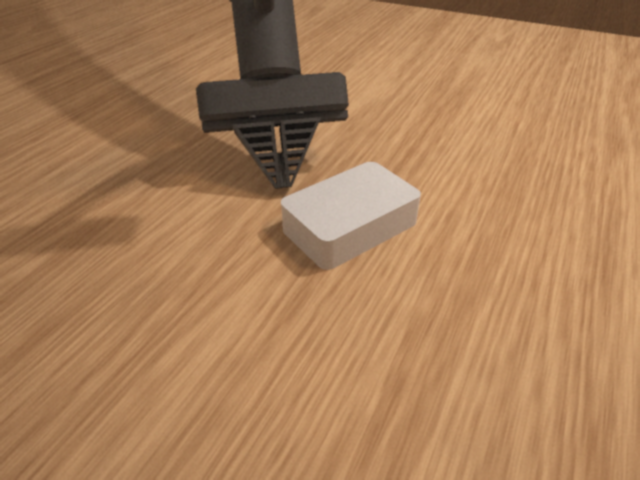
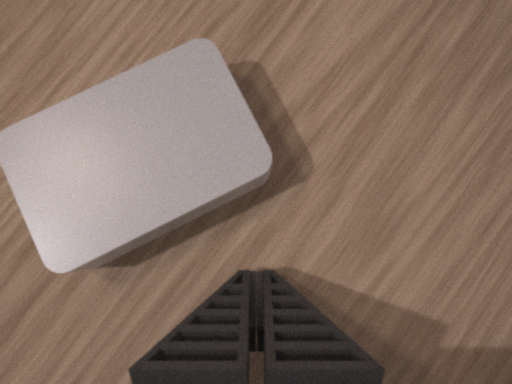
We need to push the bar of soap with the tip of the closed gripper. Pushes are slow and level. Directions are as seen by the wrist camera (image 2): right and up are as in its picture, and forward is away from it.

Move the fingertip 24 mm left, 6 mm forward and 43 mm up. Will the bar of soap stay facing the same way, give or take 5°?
No.
